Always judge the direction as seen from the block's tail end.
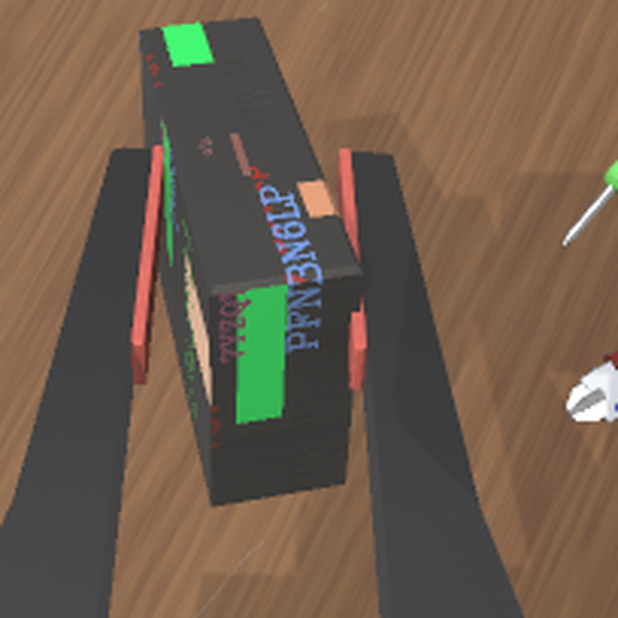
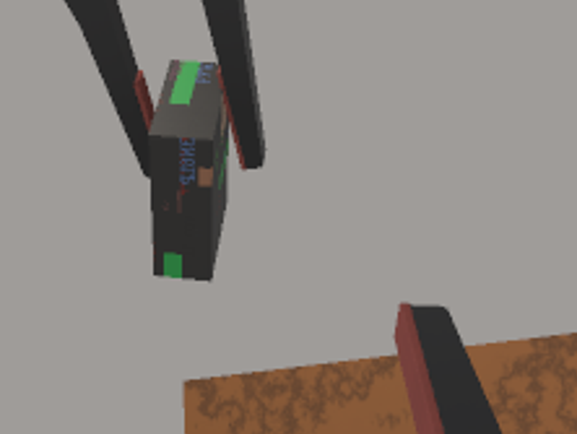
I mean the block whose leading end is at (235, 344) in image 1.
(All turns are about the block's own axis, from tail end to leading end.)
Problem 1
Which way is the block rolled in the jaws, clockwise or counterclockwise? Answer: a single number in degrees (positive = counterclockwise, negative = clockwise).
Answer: 13
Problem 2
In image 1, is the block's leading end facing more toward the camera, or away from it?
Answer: Away
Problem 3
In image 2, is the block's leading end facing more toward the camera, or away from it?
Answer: Toward
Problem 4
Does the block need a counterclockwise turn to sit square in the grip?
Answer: No
